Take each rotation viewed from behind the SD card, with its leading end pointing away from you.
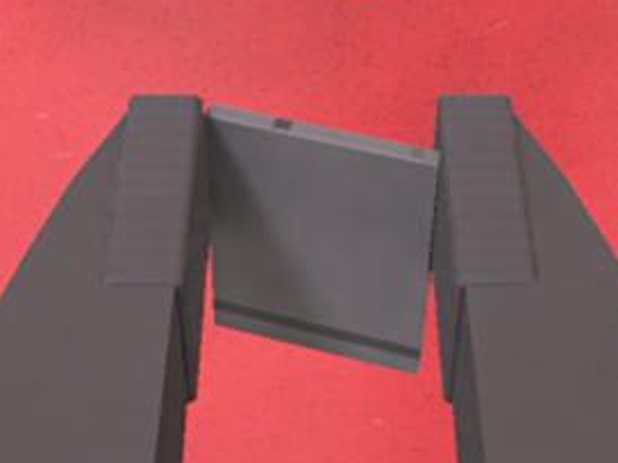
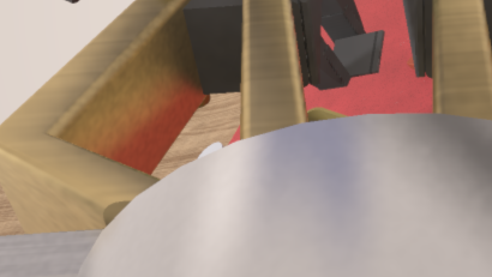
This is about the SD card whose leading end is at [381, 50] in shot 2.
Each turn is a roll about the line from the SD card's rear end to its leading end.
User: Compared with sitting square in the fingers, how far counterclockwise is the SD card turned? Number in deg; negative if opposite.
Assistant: -17

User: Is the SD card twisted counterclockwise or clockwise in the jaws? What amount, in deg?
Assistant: clockwise, 17 degrees
